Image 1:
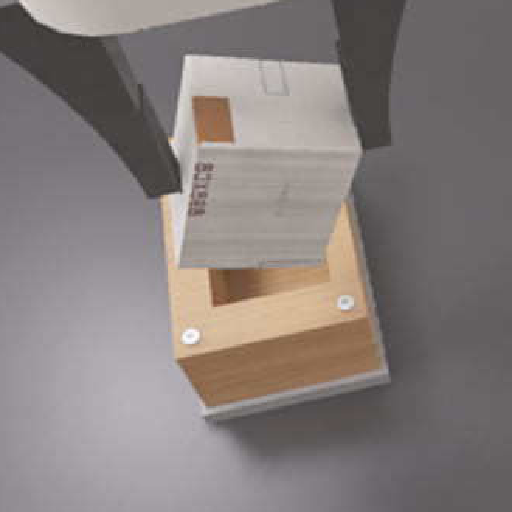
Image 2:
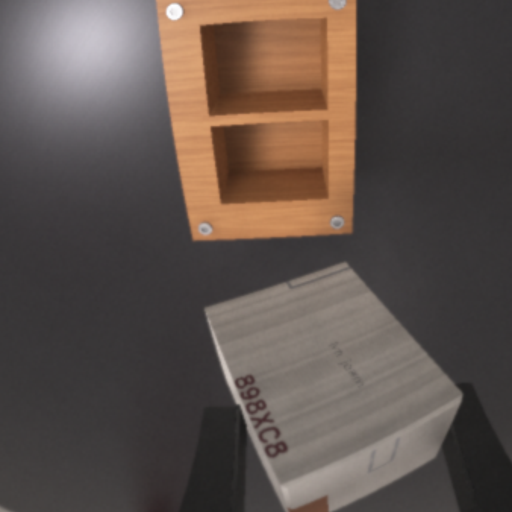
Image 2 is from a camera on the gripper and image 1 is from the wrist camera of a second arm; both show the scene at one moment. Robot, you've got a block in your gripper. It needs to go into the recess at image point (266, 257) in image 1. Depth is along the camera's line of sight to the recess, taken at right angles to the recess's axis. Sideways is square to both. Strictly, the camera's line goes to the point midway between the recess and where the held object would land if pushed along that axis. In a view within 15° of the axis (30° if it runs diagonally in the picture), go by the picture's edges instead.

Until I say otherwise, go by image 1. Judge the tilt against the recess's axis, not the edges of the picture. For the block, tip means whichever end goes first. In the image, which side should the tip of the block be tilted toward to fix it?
Right
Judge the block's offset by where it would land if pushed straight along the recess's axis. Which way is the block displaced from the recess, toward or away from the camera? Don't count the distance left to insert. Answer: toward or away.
toward
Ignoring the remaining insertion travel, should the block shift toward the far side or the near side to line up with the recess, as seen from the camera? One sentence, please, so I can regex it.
It should shift toward the far side.
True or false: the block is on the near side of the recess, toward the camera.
True
